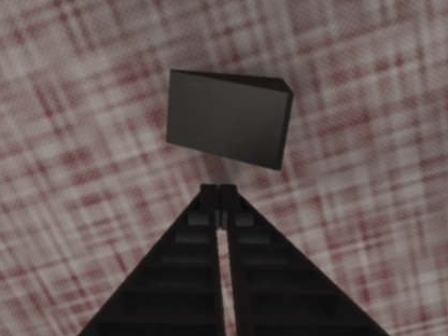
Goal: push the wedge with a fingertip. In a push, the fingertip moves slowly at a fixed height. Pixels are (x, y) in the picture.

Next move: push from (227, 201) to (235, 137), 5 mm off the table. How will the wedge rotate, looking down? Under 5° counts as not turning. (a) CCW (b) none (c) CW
b

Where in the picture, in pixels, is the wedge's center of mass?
(238, 117)

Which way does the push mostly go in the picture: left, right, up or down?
up
